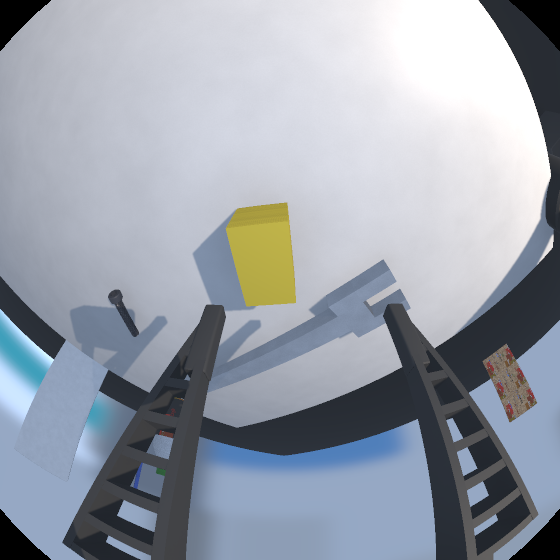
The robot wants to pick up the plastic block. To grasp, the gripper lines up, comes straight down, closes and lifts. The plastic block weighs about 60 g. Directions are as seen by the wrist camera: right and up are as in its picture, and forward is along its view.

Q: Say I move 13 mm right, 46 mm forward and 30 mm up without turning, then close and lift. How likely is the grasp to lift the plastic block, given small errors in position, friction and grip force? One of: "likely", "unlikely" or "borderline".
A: unlikely

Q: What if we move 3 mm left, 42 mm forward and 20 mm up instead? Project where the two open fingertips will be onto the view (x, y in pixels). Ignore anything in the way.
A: (236, 270) and (351, 270)

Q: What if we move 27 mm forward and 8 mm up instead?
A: (236, 291) and (364, 290)

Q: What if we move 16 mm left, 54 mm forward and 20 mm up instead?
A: (221, 271) and (328, 271)

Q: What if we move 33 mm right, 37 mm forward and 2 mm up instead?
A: (293, 300) and (402, 298)

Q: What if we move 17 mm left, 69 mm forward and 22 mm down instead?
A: (225, 327) and (322, 328)

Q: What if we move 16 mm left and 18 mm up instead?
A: (191, 270) and (352, 270)

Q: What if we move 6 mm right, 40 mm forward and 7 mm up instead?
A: (249, 291) and (366, 290)

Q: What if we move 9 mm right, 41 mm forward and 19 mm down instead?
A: (254, 331) and (367, 329)
